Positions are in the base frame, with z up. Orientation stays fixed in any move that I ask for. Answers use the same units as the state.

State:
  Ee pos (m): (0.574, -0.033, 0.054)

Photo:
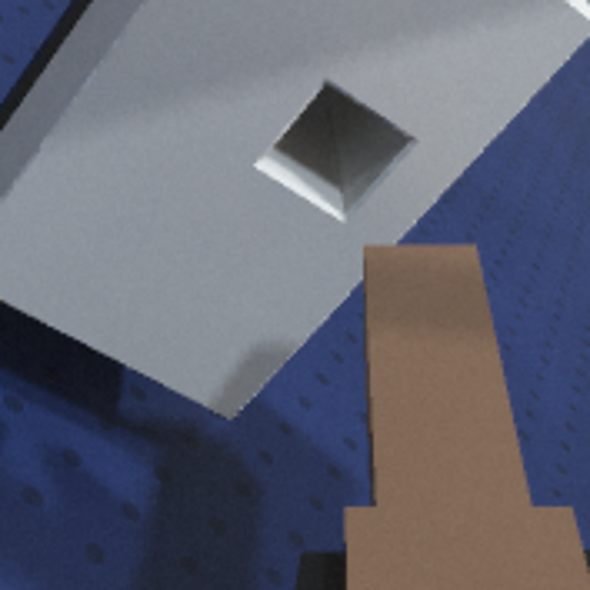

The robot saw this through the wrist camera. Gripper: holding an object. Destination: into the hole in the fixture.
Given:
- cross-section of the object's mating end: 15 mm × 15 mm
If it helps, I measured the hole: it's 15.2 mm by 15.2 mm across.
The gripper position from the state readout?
(0.574, -0.033, 0.054)
